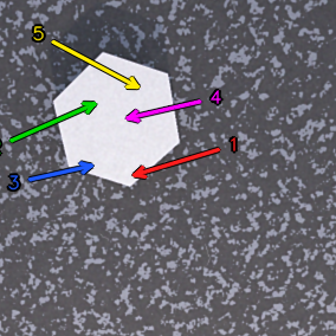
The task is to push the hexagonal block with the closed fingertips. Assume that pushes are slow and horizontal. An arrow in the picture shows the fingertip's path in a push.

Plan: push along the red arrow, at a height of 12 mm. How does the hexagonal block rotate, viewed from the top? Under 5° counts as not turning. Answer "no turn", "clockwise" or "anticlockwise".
clockwise
